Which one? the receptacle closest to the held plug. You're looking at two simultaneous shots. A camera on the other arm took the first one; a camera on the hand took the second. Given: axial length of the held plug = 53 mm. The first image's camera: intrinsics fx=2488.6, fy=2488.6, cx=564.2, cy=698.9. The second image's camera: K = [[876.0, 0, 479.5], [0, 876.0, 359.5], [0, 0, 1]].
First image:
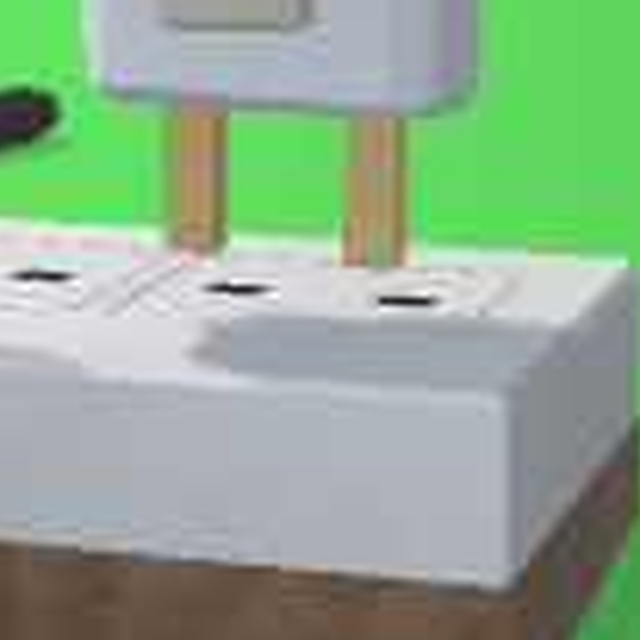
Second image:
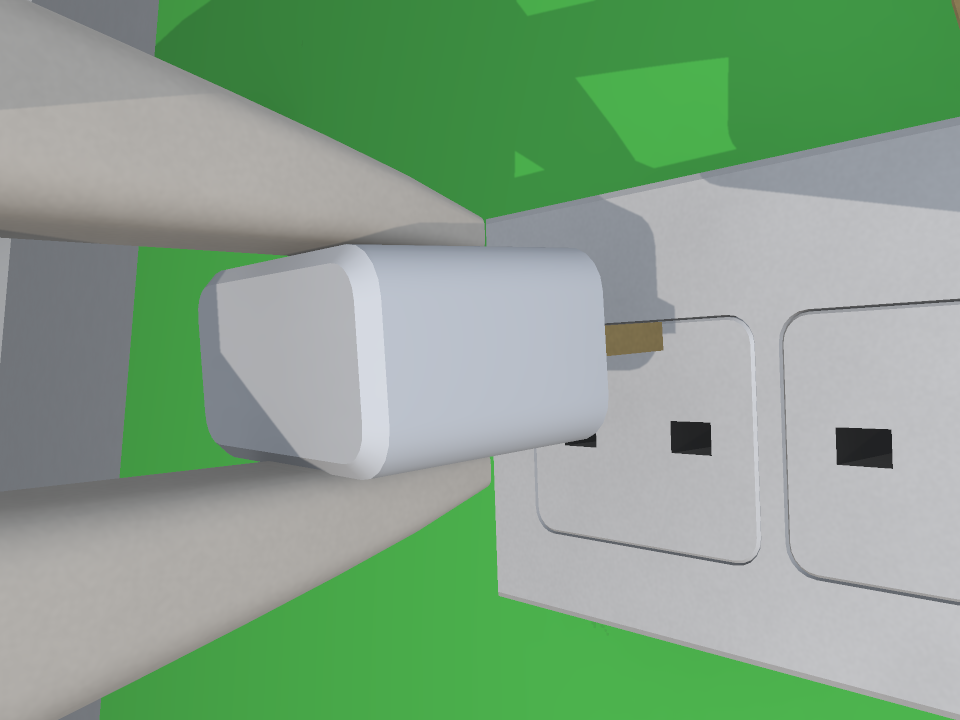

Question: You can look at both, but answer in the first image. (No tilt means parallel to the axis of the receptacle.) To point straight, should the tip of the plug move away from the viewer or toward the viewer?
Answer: away
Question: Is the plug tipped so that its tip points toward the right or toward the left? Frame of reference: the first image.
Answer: Its tip points toward the left.
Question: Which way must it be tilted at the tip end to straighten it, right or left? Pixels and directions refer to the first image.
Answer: right
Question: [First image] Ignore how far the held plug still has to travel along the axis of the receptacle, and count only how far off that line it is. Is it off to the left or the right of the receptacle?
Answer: left
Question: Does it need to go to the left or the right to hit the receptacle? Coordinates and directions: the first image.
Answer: right
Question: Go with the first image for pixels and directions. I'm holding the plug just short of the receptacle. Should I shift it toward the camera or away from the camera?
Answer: I should shift it away from the camera.
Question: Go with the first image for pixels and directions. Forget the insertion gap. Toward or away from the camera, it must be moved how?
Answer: Away from the camera
